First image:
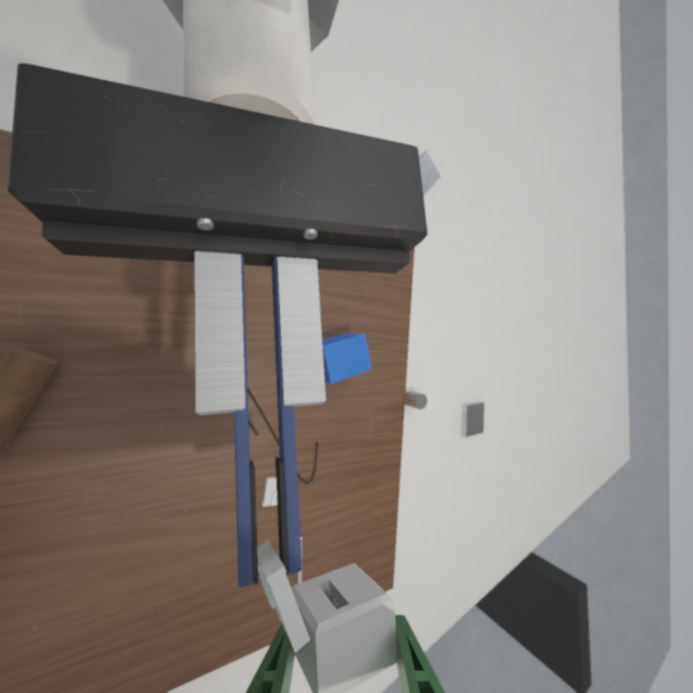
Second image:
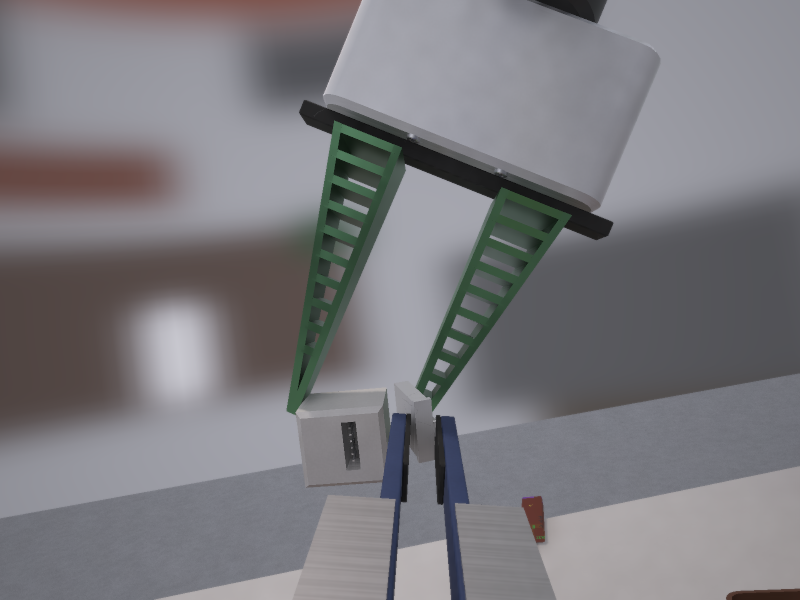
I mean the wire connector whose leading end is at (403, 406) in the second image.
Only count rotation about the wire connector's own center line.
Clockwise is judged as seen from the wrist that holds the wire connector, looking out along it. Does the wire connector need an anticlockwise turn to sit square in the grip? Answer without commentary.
no
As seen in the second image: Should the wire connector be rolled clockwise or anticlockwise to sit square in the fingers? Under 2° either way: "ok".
clockwise
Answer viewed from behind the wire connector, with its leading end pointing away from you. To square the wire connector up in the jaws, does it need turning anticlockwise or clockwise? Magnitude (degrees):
clockwise, 8°
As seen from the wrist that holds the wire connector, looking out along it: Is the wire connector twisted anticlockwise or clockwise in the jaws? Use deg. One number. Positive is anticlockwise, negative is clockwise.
8
